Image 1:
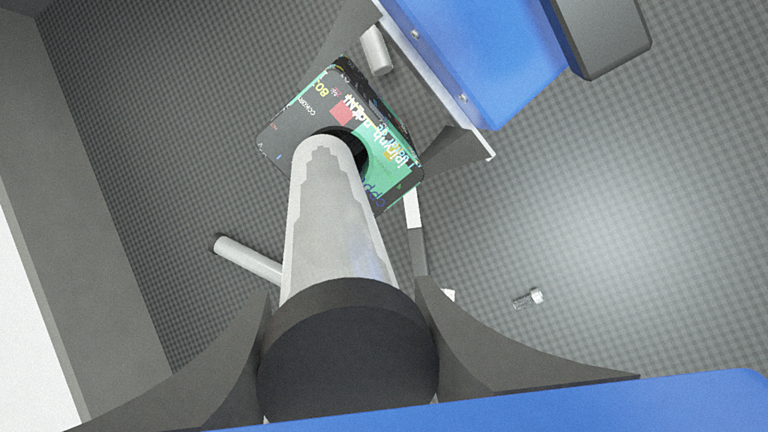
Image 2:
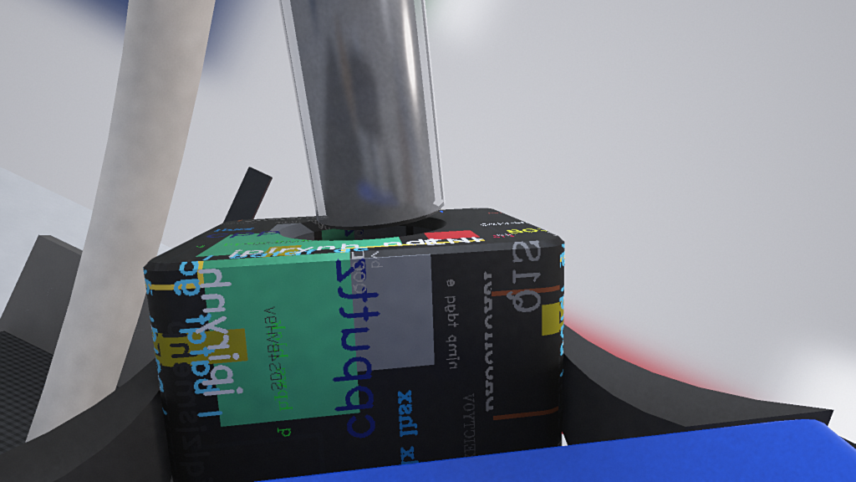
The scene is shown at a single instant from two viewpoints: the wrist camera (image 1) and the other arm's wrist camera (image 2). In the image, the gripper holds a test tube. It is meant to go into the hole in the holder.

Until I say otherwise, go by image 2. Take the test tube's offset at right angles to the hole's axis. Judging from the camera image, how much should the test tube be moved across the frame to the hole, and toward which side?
3.6 mm toward the left
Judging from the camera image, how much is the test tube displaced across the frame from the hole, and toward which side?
3.6 mm toward the right
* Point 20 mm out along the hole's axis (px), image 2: (357, 118)
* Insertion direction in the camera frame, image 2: [0.04, 0.98, 0.18]
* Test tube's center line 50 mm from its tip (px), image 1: (328, 208)
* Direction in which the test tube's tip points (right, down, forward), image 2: [0.11, 0.96, 0.27]
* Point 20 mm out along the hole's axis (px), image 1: (333, 177)
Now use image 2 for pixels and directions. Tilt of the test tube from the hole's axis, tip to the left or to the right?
Right
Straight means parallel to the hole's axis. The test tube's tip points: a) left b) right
b
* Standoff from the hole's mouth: 1.5 mm
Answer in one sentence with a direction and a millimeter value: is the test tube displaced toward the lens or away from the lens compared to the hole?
It is displaced 4.4 mm away from the lens.
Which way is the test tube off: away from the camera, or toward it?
away
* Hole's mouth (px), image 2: (364, 225)
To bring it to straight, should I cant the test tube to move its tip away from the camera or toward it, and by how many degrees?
Tip toward the camera, 5.3°
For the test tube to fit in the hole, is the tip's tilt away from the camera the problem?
Yes
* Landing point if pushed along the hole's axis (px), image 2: (382, 221)
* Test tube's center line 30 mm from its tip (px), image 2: (360, 56)
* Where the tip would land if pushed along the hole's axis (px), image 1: (323, 162)
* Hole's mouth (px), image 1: (336, 162)
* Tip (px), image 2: (382, 214)
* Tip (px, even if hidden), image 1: (323, 163)
